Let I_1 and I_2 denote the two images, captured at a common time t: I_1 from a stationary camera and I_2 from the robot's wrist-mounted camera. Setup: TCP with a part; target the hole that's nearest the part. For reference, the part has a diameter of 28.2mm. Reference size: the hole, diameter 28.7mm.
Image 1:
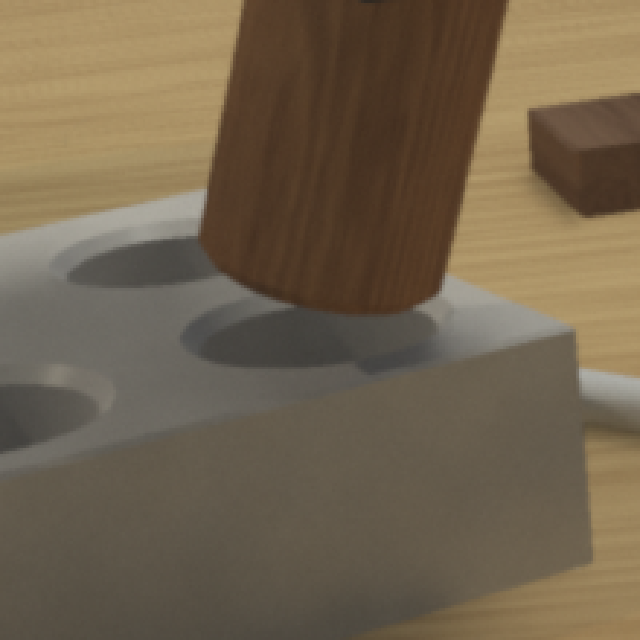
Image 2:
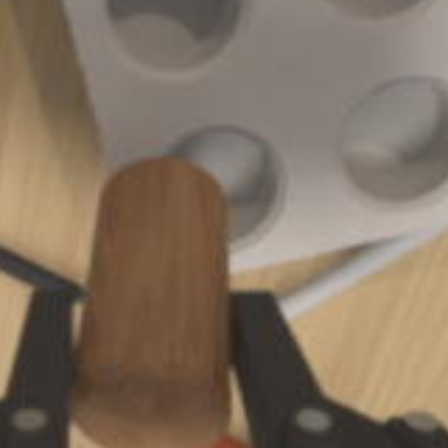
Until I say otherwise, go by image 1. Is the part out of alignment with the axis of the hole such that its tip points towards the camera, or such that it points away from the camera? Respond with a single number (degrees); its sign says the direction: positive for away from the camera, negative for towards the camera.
3
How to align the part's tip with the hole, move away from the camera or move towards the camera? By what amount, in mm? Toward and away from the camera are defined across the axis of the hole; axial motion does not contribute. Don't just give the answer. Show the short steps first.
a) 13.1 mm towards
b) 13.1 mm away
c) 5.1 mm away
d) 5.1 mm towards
Image 1: tip at [317, 275], hole at [316, 323]
Image 2: tip at [163, 203], hole at [216, 193]
Let g be the gap along the axis, d the offset away from image 1's camera, and s the offset to the right in image 1
s ≈ 0.6 mm
In image 1 it looks 5.4 mm out along the axis: 0.95 g + 0.3 d = 5.4
In image 2 it looks -11.6 mm across the axis (right is positive): 0.86 d - 0.51 s = -11.6
Solving: g = 9.8 mm, d = -13.1 mm
So: b
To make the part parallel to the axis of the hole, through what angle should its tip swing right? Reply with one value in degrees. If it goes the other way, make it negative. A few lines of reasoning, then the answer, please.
Tip at [317, 275]
30 mm back along its center line: [371, 19]
If it were straight, that would be at [288, 13]
The difference has a component of 82.0 px right
At about 9.17 px/mm, that's 82.0 / 9.17 = 8.9 mm
Its rear end leans asin(8.9 / 30) = 17° that way, so its tip points left
So: 17
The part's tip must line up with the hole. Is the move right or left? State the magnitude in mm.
0.6 mm left
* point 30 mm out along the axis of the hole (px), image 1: [289, 76]
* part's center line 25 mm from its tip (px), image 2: [157, 282]
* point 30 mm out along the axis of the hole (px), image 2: [235, 250]
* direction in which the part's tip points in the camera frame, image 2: [0.10, -0.67, 0.73]
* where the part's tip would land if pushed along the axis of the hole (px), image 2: [160, 186]
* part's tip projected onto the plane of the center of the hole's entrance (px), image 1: [325, 356]
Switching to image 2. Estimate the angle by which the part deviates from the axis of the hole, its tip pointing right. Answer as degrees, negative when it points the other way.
10
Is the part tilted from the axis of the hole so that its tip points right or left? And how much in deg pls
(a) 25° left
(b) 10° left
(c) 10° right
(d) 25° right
c
